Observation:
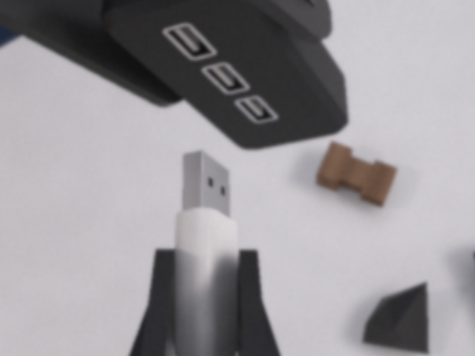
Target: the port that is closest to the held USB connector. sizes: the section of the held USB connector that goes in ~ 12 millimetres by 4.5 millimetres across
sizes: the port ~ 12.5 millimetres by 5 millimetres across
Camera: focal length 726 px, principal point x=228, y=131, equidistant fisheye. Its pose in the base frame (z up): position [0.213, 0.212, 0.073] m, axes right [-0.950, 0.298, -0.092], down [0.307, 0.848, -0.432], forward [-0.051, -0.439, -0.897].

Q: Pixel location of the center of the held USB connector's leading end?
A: x=207, y=162

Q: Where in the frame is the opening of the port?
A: x=190, y=42

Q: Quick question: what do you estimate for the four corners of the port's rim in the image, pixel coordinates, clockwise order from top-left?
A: x=166, y=31, x=186, y=25, x=213, y=52, x=193, y=57

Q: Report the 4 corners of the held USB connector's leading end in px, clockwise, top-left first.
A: x=182, y=153, x=202, y=149, x=230, y=170, x=210, y=174

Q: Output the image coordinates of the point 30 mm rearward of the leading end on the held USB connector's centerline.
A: x=206, y=309

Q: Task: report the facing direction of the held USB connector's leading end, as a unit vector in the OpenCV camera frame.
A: [-0.01, -0.90, 0.43]

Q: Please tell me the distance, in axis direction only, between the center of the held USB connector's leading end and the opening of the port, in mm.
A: 29.0 mm

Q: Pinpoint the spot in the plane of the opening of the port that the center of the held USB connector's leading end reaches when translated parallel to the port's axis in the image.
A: x=207, y=40

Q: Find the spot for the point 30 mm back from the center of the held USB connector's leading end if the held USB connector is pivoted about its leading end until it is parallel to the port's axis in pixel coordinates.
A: x=206, y=309

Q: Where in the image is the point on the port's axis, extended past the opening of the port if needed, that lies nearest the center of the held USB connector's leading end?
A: x=187, y=163

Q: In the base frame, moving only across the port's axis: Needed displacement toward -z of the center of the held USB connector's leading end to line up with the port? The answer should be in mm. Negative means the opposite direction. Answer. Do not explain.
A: 0.3

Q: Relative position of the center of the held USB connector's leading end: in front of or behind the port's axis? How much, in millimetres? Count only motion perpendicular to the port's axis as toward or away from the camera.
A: In front, 0.8 mm

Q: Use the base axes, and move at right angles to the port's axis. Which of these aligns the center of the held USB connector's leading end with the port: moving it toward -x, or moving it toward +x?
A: +x

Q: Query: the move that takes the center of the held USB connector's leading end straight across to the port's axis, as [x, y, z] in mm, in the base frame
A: [3.8, -1.2, -0.3]

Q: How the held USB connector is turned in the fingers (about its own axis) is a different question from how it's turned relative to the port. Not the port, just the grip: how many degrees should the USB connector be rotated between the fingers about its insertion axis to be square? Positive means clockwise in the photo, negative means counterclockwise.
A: 28°

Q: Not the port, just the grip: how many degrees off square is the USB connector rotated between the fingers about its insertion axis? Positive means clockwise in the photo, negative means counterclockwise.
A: -28°

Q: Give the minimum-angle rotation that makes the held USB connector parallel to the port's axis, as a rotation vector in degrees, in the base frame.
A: [0, 0, 0]

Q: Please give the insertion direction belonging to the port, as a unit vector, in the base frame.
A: [-0.29, -0.96, 0.01]

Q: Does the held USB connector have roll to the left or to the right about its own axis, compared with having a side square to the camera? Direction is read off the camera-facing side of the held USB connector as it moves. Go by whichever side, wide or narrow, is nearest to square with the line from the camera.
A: Left
